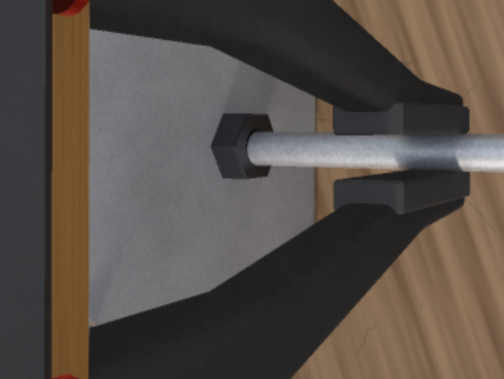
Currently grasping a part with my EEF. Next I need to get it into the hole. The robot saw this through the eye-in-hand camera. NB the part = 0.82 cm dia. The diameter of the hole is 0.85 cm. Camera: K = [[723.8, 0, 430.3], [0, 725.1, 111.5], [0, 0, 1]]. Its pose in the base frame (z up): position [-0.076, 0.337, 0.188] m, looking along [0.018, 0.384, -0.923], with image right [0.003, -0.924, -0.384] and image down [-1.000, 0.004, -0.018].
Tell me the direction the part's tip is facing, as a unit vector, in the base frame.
[0.00, 1.00, 0.00]

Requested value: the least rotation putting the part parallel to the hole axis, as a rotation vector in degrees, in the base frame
[0, 0, 0]

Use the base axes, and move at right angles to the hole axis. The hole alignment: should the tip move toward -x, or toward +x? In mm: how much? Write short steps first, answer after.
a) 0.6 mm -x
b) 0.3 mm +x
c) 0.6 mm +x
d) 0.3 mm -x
Move toward the bottom of the picture ≈ -0.6 mm, along [-1.00, 0.00, 0.04]
Move away from the viewer ≈ 0.3 mm, along [-0.04, 0.00, -1.00]
x: -0.6 × -1.0 + 0.3 × -0.04 = 0.6 mm
Answer: c

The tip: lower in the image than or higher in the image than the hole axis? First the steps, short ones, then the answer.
Tip at (257, 148), hole at (257, 145)
Gap along the axis ≈ 0.1 mm
Pushed straight in, it lands at (257, 148)
Its miss has a component of 2.5 px toward the bottom of the picture
Scale that way ≈ 4.09 px/mm
Offset = 2.5 / 4.09 = 0.6 mm
Answer: lower

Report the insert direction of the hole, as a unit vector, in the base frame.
[0.00, 1.00, 0.00]

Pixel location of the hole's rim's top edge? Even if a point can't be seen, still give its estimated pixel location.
(258, 128)

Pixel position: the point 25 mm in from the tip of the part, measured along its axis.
(347, 150)

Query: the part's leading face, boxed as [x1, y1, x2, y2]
[247, 131, 267, 165]

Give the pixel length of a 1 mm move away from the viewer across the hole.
2.5

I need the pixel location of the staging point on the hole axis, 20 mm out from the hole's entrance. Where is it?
(328, 147)

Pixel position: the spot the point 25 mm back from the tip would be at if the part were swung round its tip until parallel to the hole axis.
(347, 150)
